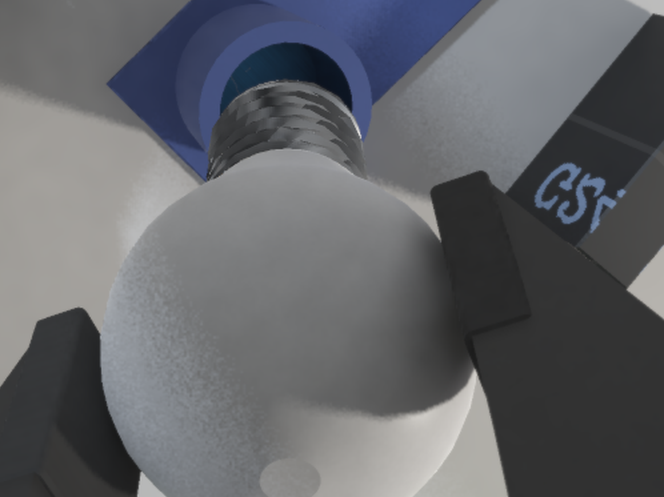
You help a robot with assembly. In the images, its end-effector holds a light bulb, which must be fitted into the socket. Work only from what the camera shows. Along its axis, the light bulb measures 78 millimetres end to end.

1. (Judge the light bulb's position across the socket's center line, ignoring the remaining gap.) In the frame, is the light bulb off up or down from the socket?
up

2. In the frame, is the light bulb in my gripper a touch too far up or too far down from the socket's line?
up

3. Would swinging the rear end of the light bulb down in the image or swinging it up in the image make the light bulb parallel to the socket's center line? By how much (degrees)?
Up, 13 degrees

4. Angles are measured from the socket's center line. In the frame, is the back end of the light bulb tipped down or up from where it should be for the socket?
down

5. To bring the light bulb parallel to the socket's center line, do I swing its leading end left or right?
Left

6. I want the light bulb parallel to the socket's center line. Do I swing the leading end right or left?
Left

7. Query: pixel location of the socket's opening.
[287, 111]

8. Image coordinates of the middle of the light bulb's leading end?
[286, 147]

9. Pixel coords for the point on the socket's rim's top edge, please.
[287, 42]

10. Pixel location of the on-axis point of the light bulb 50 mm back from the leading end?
[288, 326]

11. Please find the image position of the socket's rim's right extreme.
[352, 107]

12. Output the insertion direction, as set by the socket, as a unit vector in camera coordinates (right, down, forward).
[-0.25, -0.31, 0.92]

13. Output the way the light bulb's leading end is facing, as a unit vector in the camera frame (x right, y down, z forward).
[0.00, -0.53, 0.85]

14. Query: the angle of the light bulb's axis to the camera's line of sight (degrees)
27 degrees

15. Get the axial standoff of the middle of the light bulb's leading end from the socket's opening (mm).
34 mm

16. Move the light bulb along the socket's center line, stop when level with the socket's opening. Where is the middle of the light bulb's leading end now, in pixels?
[242, 106]

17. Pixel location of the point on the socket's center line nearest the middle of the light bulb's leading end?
[338, 152]
